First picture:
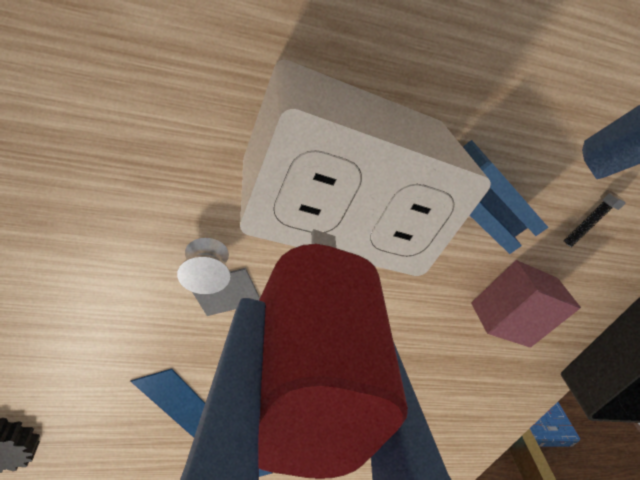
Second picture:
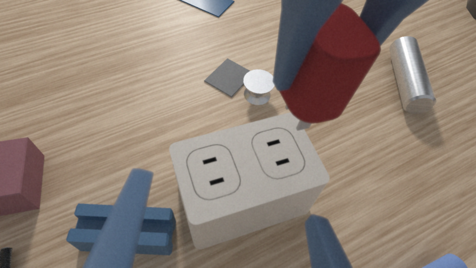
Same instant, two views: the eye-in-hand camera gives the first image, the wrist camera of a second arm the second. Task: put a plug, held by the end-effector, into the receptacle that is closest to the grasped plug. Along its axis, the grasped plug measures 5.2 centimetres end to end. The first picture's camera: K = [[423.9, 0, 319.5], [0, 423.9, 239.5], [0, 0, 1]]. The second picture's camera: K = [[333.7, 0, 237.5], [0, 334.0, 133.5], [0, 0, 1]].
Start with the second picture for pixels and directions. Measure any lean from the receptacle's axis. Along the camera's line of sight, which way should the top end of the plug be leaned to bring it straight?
Toward the camera

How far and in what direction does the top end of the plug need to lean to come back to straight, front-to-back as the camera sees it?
3° toward the camera

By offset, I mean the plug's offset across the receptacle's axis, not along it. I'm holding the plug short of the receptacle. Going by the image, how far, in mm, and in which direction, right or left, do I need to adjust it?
3.7 mm, left

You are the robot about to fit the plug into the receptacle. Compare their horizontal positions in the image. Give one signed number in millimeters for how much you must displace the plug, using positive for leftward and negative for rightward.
+3.7 mm

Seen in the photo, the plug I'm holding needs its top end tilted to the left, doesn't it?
Yes

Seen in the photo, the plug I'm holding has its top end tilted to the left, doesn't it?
No

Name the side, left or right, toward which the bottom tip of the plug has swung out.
left

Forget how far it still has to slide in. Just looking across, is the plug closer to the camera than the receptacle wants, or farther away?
farther away

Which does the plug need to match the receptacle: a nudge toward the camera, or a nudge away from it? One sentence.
It needs a nudge toward the camera.
